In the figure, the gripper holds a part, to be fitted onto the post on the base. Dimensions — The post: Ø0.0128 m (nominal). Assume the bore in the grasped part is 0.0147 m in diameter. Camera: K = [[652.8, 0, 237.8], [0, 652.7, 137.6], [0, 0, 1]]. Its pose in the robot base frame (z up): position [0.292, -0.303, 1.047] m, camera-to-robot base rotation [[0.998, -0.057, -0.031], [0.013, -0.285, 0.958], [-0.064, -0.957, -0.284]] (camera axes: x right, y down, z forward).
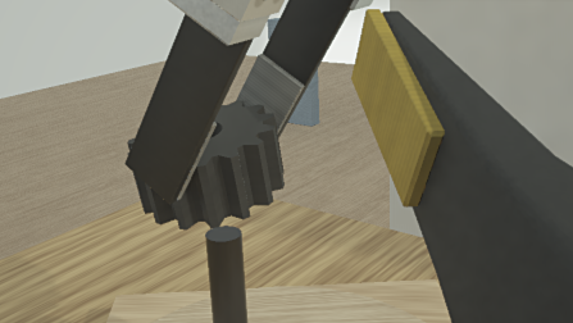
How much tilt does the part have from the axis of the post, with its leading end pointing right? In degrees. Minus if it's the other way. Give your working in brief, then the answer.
Leading end at [213, 188]
10 mm back along its center line: [207, 162]
If it were straight, that would be at [211, 160]
The difference has a component of 3.5 px left
At about 2.94 px/mm, that's 3.5 / 2.94 = 1.2 mm
Its rear end leans asin(1.2 / 10) = 7° that way, so its leading end points right
So: 7
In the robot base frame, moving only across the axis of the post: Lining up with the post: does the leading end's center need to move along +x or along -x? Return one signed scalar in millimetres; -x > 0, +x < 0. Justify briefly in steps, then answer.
Move right ≈ 2.3 mm, along [1.00, 0.07, 0.00]
Move farther from the camera ≈ -3.9 mm, along [-0.07, 1.00, 0.00]
x: 2.3 × 1.0 + -3.9 × -0.07 = 2.6 mm
So: -2.6
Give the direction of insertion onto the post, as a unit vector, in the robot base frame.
[0.00, 0.00, -1.00]
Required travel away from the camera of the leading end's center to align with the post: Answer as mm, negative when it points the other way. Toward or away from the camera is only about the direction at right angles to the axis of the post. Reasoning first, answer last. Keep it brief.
Leading end at [213, 188], post at [223, 233]
Gap along the axis ≈ 15.6 mm
Pushed straight on, it lands at [216, 229]
Its miss has a component of 4.7 px farther from the camera
Scale that way ≈ 1.2 px/mm
Offset = 4.7 / 1.2 = 3.9 mm
So: -3.9
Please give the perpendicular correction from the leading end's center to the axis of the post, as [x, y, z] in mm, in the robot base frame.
[2.5, -3.7, 0.0]
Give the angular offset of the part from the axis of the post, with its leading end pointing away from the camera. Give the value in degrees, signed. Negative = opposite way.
9
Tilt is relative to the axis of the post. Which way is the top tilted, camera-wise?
Toward the camera.
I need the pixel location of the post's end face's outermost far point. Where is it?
[222, 225]
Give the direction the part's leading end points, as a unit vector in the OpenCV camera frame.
[0.17, 0.89, 0.43]
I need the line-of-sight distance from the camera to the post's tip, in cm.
22.9 cm
